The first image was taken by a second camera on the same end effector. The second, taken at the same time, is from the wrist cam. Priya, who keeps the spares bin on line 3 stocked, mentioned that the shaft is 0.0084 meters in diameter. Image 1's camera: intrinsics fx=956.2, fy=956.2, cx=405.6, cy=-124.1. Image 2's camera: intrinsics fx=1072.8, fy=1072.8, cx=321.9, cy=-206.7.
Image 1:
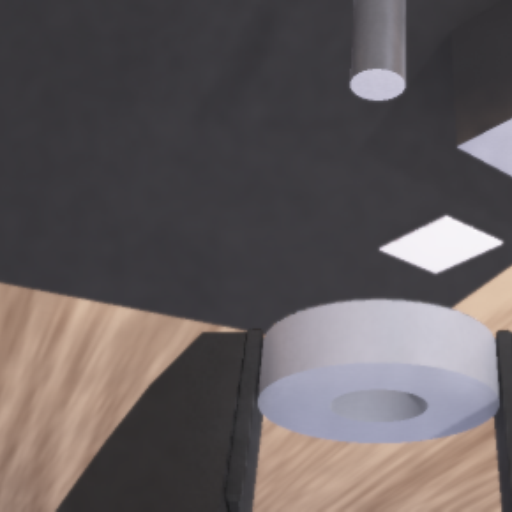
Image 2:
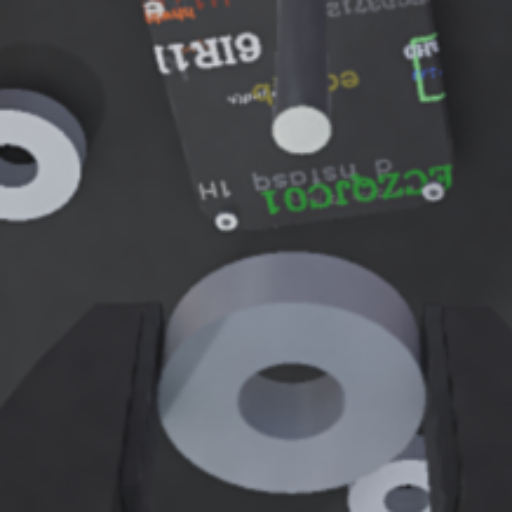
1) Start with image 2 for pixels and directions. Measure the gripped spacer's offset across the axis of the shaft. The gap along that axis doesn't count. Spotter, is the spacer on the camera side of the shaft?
Yes
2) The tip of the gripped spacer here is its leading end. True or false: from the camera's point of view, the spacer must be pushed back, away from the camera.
True
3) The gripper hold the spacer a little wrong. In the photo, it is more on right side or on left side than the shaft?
Left side
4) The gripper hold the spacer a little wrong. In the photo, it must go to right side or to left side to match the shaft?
Right side
